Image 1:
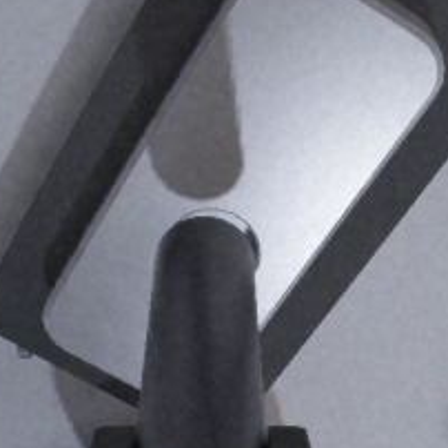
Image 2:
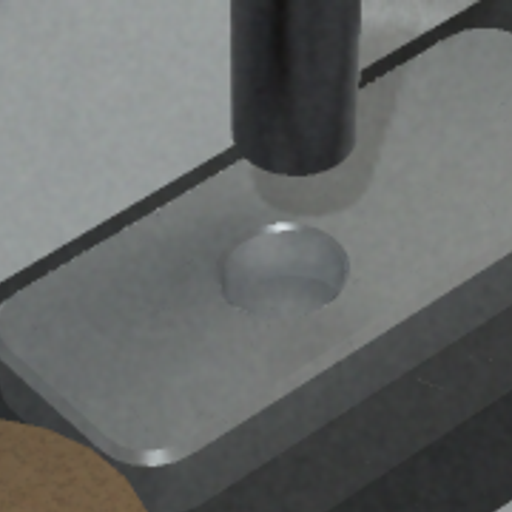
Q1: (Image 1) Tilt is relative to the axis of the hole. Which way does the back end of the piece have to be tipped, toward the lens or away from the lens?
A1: Away from the lens
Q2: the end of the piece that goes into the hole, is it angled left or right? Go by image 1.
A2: left
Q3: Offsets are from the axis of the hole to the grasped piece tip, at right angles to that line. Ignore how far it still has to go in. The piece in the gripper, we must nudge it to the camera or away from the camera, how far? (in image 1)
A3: Away from the camera, 8.9 mm.
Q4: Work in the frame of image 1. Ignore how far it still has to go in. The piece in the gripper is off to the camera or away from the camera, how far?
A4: To the camera, 8.9 mm.
